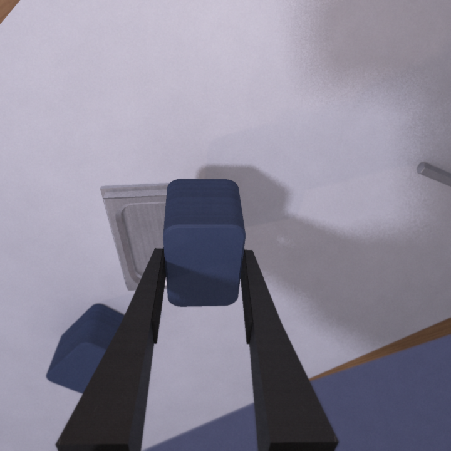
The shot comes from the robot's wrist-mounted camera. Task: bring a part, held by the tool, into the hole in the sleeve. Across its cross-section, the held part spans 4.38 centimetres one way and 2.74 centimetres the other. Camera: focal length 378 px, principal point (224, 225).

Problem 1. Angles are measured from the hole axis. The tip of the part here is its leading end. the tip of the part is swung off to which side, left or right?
left
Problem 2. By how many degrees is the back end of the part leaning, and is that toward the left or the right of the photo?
3°, toward the right.
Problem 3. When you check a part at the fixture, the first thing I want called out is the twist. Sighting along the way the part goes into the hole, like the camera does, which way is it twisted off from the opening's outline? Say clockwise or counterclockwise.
clockwise
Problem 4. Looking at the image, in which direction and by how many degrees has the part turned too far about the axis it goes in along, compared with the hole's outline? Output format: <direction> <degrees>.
clockwise 5
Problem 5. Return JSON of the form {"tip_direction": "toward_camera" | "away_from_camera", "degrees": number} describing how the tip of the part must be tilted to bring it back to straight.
{"tip_direction": "away_from_camera", "degrees": 5}
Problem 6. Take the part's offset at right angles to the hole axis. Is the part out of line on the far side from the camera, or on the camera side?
On the camera side, 26.1 mm.
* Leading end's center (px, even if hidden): (202, 221)
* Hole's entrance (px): (159, 247)
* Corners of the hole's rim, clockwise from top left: (117, 207), (186, 204), (195, 281), (135, 283)
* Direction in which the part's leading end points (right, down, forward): [-0.06, -0.67, 0.74]
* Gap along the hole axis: 12.0 mm
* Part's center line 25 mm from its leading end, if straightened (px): (201, 262)
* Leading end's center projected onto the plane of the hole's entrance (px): (202, 205)
